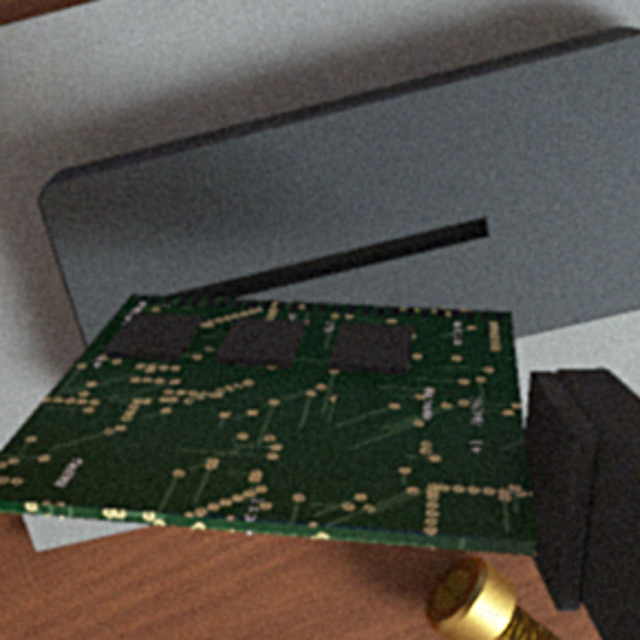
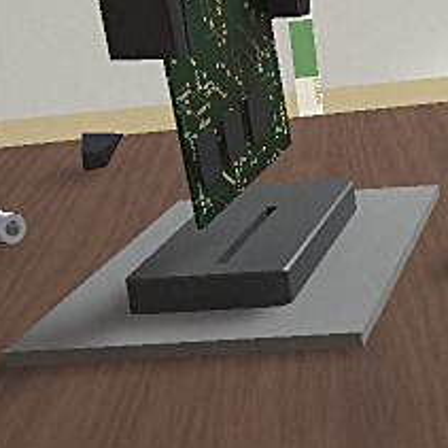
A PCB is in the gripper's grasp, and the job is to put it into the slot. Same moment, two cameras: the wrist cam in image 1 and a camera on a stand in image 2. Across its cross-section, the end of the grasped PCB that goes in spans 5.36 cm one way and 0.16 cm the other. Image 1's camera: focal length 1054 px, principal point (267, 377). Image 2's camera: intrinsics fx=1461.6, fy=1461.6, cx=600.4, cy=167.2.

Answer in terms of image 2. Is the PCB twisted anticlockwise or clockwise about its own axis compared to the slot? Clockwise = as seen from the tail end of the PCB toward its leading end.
Clockwise

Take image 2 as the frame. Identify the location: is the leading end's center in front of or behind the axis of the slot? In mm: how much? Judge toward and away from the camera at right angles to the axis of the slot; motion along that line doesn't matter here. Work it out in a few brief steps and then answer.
Image 2: leading end at (247, 184), slot at (248, 233)
Image 1: leading end at (316, 307), slot at (309, 270)
Let g be the gap along the axis, d the offset away from image 2's camera, and s the offset to the right in image 2
s ≈ 1.5 mm
In image 2 it looks 13.1 mm out along the axis: 0.97 g + 0.26 d = 13.1
In image 1 it looks 0.0 mm across the axis (right is positive): 0.95 d + 0.32 s = 0.0
Solving: g = 13.6 mm, d = -0.5 mm
Answer: In front, 0.5 mm

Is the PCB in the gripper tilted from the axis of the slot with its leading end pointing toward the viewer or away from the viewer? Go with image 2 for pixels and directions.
Away

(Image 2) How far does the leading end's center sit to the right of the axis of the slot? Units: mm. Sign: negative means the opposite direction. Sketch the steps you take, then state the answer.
Leading end at (247, 184), slot at (248, 233)
Gap along the axis ≈ 13.7 mm
Pushed straight in, it lands at (253, 232)
Its miss has a component of 5.7 px to the right
Scale that way ≈ 3.76 px/mm
Offset = 5.7 / 3.76 = 1.5 mm
Answer: 1.5

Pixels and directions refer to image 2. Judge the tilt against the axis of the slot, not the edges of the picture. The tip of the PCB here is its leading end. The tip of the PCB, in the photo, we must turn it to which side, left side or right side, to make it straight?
left

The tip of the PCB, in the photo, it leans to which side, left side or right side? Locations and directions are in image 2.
right
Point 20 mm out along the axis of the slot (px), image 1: (317, 310)
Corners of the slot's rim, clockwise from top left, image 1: (131, 303), (486, 216), (489, 236), (137, 322)
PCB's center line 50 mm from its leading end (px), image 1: (251, 485)
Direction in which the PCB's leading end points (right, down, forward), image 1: [0.17, -0.41, 0.90]
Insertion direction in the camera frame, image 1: [-0.02, -0.37, 0.93]
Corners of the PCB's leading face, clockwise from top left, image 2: (198, 228), (285, 145), (291, 145), (204, 228)
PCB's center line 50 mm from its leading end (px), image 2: (215, 9)
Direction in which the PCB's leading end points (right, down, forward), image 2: [0.06, 0.91, 0.42]
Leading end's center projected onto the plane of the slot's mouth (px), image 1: (311, 280)

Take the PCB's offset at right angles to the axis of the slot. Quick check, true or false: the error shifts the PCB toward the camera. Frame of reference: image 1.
False

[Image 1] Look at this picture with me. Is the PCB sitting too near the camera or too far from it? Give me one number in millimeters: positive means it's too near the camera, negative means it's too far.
-1.6 mm
